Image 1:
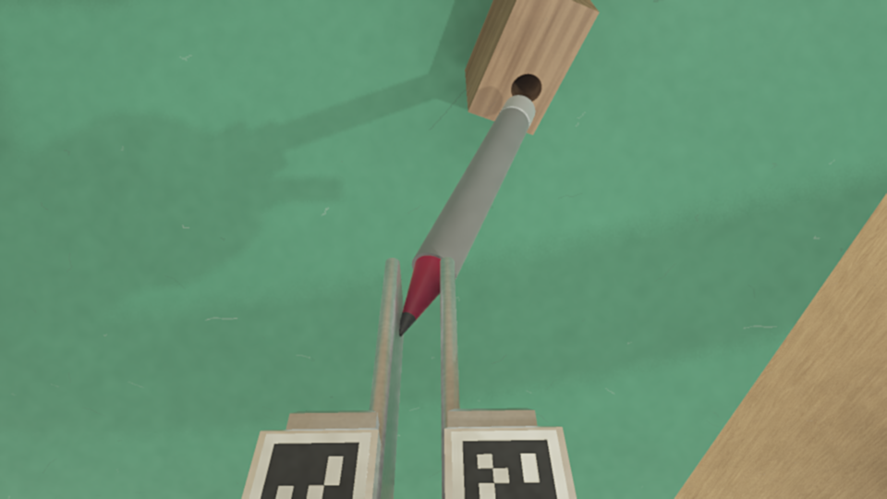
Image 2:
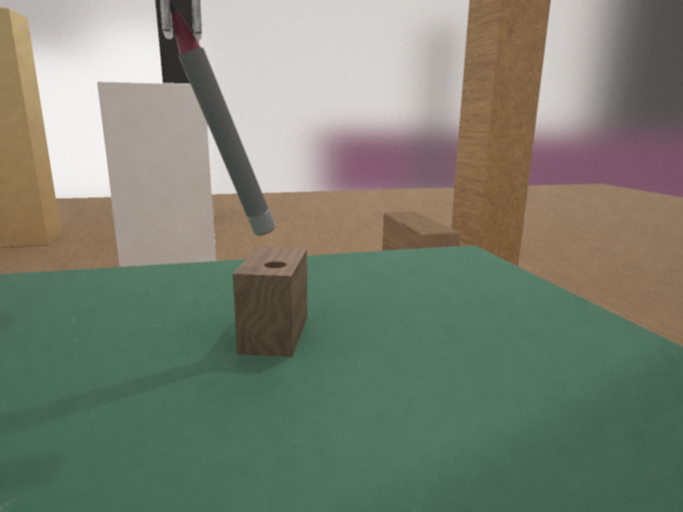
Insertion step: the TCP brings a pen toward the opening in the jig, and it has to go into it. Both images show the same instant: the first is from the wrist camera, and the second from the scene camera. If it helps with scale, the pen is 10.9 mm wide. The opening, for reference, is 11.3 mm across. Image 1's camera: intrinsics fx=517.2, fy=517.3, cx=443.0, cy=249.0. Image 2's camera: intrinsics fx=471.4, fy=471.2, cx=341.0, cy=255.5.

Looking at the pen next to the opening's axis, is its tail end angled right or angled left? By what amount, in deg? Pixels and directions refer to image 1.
19 degrees left

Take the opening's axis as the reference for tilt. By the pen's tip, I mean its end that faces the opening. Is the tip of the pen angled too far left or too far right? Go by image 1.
Too far right

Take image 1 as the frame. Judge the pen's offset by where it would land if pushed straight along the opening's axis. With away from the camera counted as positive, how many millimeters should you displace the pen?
1 mm
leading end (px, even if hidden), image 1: [520, 109]
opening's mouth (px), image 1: [526, 88]
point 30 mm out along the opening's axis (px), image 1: [537, 127]
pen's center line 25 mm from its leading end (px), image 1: [500, 145]
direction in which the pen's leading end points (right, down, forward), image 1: [0.34, -0.64, 0.69]
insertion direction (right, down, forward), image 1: [0.00, -0.65, 0.76]
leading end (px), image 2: [265, 231]
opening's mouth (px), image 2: [275, 264]
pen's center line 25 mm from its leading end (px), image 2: [245, 182]
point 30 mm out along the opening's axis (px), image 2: [273, 204]
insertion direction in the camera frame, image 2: [-0.01, 0.96, 0.28]
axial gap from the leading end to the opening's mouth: 1.7 cm
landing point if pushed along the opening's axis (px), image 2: [266, 265]
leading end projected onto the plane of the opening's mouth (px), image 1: [515, 88]

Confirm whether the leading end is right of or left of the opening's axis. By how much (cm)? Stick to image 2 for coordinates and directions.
0.4 cm left
